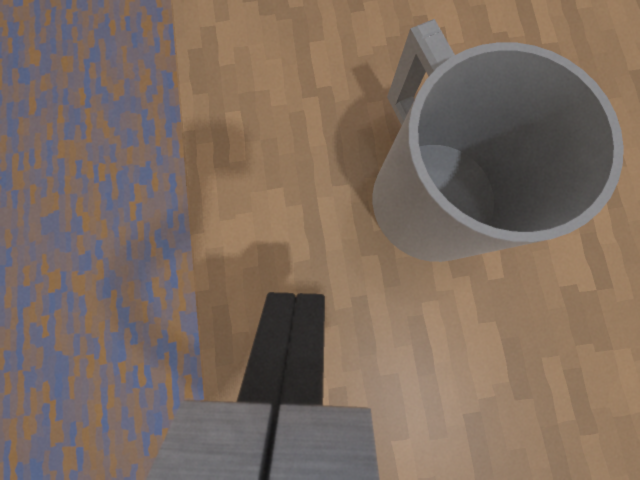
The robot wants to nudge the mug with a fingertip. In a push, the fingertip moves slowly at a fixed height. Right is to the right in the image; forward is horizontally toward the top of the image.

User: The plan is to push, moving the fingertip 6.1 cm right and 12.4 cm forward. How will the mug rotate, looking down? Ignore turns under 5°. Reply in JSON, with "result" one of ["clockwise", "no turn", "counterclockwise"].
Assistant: {"result": "clockwise"}

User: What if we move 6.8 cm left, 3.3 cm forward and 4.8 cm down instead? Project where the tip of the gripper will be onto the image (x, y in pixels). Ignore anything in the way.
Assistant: (184, 243)

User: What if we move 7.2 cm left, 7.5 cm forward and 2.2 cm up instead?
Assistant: (97, 103)

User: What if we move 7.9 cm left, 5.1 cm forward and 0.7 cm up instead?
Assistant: (99, 180)

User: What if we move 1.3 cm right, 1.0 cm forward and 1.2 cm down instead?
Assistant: (329, 283)

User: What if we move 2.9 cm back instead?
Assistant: (295, 386)

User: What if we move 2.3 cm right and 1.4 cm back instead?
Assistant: (356, 346)

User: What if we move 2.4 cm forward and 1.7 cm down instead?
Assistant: (300, 252)

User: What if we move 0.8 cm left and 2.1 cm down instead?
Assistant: (282, 306)
